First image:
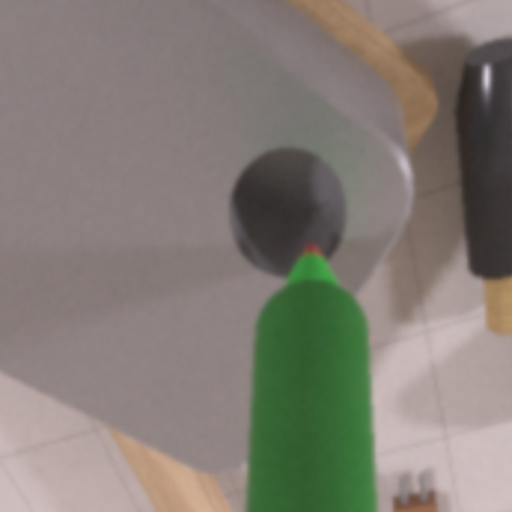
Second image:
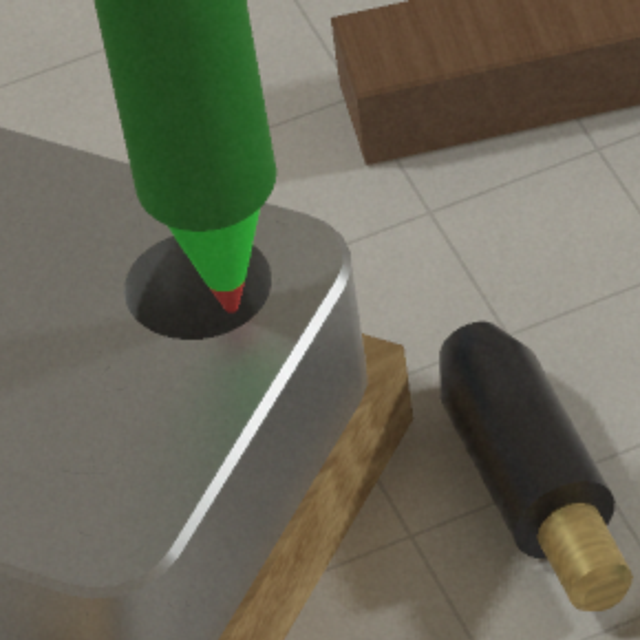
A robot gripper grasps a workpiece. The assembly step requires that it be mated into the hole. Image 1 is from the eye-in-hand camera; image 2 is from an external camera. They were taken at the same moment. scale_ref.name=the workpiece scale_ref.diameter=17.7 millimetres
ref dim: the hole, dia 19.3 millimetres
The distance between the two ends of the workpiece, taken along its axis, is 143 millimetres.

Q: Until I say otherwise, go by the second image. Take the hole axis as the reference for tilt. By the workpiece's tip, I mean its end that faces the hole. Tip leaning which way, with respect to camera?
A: Away from the camera.
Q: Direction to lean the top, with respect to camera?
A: Away from the camera.
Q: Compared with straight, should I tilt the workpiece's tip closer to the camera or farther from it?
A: Closer to the camera.
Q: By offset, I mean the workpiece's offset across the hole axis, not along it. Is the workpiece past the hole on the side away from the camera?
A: No
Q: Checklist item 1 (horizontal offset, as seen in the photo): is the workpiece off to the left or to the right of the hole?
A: Right
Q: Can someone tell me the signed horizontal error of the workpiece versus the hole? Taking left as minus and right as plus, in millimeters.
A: +3.7 mm
